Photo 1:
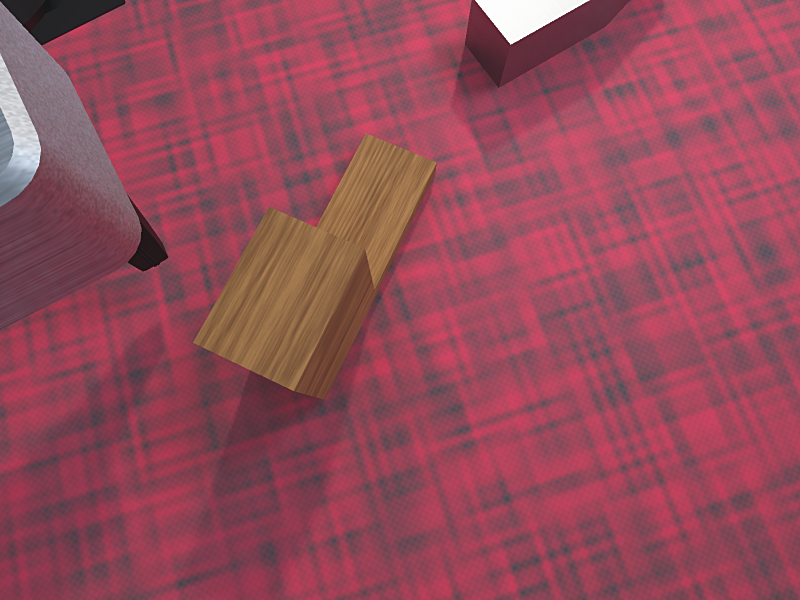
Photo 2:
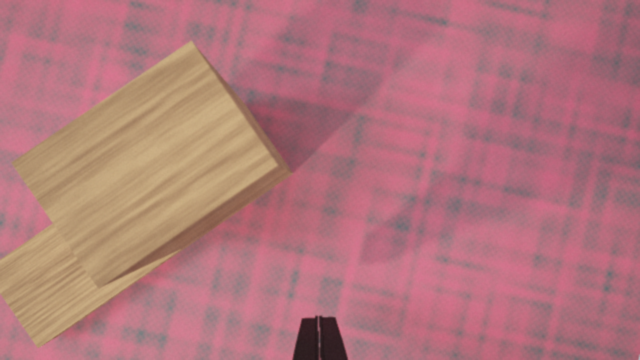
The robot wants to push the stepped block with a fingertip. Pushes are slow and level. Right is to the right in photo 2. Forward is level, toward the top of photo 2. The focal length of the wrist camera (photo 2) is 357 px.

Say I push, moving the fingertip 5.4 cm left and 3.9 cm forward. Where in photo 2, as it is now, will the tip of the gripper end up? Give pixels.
(147, 203)

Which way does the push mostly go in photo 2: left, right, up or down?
left

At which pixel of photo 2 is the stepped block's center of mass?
(171, 187)

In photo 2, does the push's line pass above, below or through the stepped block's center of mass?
Below it

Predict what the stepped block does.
It slides, and turns clockwise by about 30° (seen from above).

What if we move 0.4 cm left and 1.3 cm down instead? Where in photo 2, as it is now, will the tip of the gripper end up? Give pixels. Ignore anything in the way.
(307, 310)
